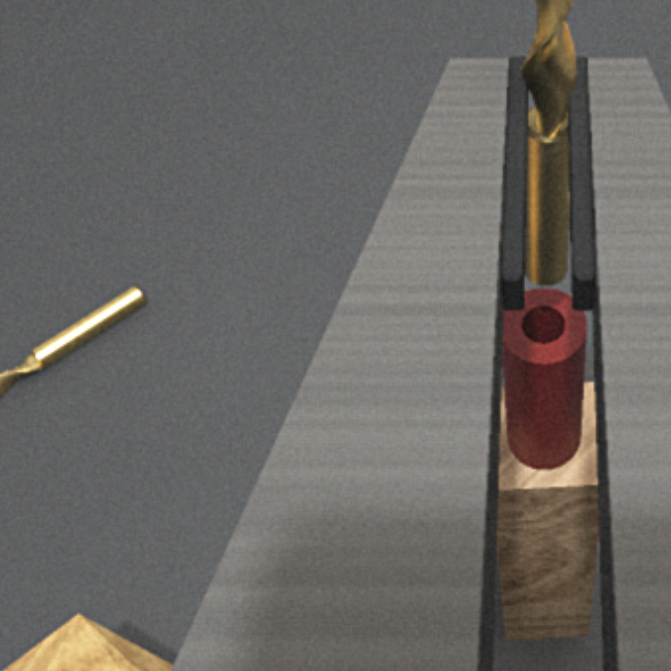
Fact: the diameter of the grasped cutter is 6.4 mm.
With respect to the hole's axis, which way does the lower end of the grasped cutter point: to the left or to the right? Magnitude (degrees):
1 deg left

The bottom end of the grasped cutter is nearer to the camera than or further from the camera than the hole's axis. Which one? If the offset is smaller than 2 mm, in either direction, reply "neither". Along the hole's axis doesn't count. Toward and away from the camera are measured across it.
Further

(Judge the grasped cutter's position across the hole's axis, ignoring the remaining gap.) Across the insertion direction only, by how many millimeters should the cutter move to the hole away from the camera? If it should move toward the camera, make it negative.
-2.5 mm
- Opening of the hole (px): [543, 324]
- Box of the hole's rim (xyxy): [521, 305, 565, 343]
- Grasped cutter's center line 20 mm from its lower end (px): [547, 181]
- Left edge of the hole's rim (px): [521, 324]
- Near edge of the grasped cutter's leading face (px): [545, 285]
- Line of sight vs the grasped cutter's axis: 35 deg
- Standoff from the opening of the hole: 10.5 mm
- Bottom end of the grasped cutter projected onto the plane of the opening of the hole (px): [545, 310]
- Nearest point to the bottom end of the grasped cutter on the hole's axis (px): [543, 284]
